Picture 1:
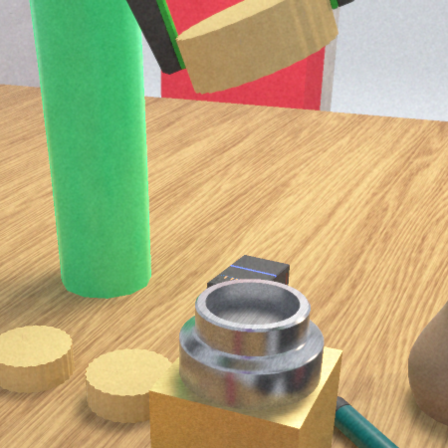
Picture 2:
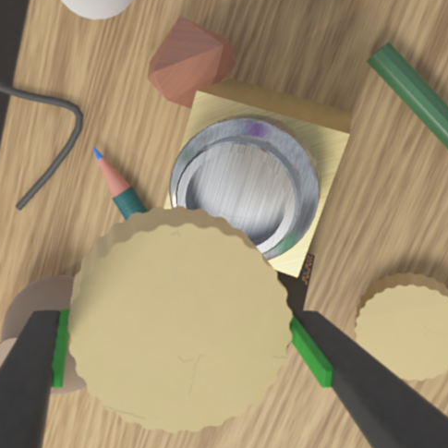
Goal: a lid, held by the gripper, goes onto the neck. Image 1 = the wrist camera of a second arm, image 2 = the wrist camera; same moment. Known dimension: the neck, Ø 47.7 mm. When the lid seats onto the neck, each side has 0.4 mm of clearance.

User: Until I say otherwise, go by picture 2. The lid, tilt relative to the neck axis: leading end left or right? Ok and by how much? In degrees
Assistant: 21° left
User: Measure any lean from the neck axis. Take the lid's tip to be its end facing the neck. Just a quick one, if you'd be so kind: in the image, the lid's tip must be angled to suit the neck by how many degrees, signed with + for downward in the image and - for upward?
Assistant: -2°
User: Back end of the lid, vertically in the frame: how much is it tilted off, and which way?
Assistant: 2°, up
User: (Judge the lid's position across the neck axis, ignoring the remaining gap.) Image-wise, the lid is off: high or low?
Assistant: Low
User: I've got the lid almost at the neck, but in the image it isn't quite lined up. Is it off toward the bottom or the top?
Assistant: bottom
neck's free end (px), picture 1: [252, 302]
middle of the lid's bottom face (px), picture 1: [264, 61]
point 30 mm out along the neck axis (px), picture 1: [255, 234]
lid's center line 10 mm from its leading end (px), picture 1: [255, 33]
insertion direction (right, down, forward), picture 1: [0.03, 0.86, 0.51]
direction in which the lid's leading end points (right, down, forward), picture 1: [0.39, 0.81, 0.44]
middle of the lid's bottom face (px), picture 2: [171, 303]
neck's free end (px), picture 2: [234, 202]
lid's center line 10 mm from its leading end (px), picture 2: [175, 318]
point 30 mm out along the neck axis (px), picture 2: [219, 222]
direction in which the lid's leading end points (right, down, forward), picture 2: [0.00, -0.24, 0.97]
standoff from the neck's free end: 93.7 mm
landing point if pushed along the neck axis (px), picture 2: [234, 215]
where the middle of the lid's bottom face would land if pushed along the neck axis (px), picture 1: [253, 296]
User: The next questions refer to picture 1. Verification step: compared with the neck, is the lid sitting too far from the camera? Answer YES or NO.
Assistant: YES
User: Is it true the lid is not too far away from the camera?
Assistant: No
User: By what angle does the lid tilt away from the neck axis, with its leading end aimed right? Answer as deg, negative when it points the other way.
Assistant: 21
